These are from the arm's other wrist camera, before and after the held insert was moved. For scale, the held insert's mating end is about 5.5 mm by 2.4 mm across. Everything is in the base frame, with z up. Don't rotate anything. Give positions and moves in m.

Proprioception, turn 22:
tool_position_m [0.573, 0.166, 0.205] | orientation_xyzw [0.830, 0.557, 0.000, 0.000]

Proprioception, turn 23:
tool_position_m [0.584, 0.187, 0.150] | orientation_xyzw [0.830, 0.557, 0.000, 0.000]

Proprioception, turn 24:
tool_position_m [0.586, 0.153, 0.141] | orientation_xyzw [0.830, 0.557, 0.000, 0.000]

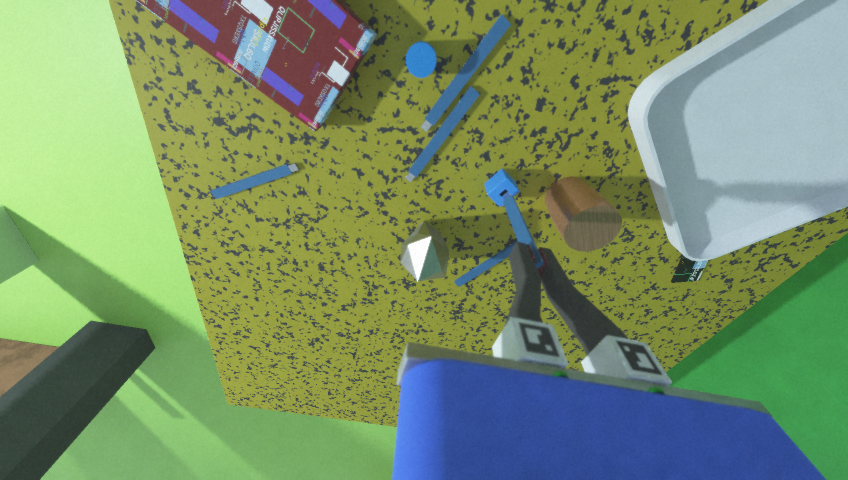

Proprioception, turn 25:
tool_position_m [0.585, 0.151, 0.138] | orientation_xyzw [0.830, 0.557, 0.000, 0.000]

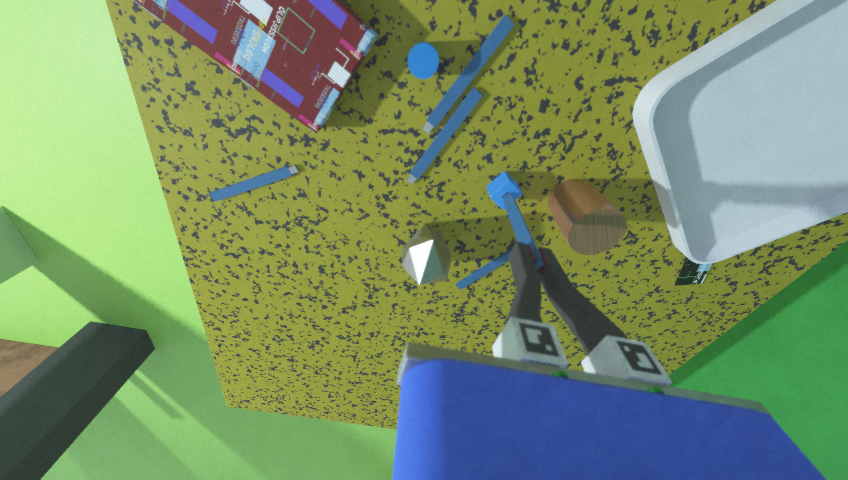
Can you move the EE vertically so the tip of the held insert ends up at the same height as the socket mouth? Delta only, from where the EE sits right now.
[0.000, 0.000, 0.000]
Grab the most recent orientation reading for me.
[0.830, 0.557, 0.000, 0.000]
